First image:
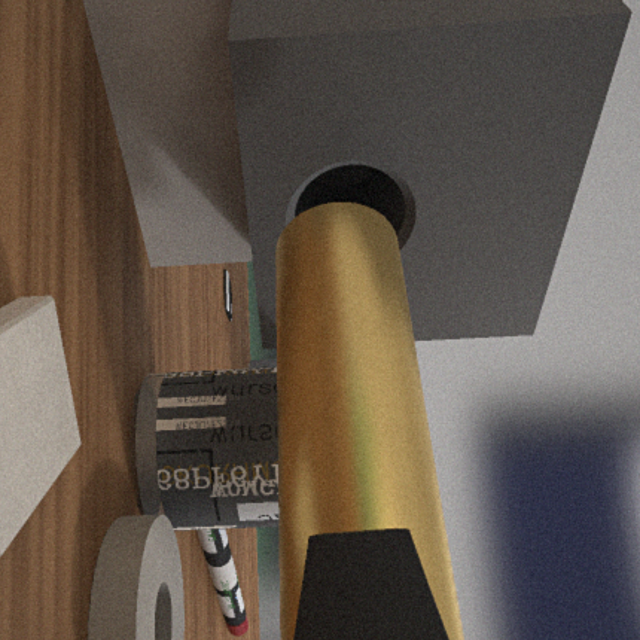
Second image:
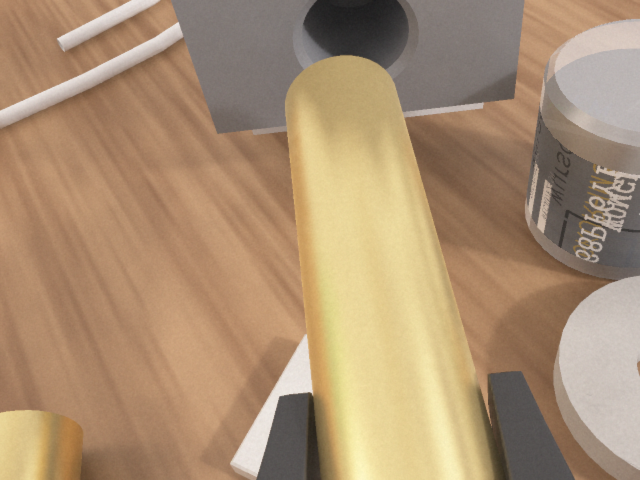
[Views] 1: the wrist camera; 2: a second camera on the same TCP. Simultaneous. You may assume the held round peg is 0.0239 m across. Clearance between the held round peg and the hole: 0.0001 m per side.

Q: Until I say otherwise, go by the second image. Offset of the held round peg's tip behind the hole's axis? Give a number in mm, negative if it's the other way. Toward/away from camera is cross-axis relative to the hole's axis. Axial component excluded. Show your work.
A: The second image: tip at [341, 104], hole at [355, 39]
The first image: tip at [336, 253], hole at [350, 221]
Let g be the gap along the axis, d the offset away from the second image's camera, and s the offset to the right in the second image
s ≈ -4.0 mm
In the second image it looks 12.7 mm out along the axis: 0.55 g + 0.84 d + 0.02 s = 12.7
In the first image it looks 5.5 mm out along the axis: 0.56 g - 0.16 d + 0.81 s = 5.5
Solving: g = 16.8 mm, d = 4.2 mm
Answer: 4.2
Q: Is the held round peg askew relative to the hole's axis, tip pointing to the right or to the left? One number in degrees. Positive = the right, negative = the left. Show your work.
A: Tip at [341, 104]
50 mm back along its center line: [377, 295]
If it were straight, that would be at [349, 298]
The difference has a component of 27.5 px to the right
At about 6.17 px/mm, that's 27.5 / 6.17 = 4.5 mm
Its tail end leans asin(4.5 / 50) = 5° that way, so its tip points to the left
Answer: -5
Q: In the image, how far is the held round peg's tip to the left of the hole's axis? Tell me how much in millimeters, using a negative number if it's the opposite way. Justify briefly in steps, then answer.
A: Tip at [341, 104], hole at [355, 39]
Gap along the axis ≈ 16.8 mm
Pushed straight in, it lands at [339, 57]
Its miss has a component of 17.6 px to the left
Scale that way ≈ 4.43 px/mm
Offset = 17.6 / 4.43 = 4.0 mm
Answer: 4.0
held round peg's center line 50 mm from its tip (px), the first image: [356, 474]
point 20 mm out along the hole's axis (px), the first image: [358, 279]
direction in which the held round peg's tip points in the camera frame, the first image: [-0.01, -0.82, 0.57]
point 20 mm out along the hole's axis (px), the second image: [359, 95]
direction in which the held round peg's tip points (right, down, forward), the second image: [-0.10, -0.76, 0.65]
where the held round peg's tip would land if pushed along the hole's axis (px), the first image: [331, 205]
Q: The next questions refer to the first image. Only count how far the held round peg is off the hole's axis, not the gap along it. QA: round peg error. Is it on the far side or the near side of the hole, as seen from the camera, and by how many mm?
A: Near side, 4.7 mm
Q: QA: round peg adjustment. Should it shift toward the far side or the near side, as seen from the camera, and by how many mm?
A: Far side, 4.7 mm
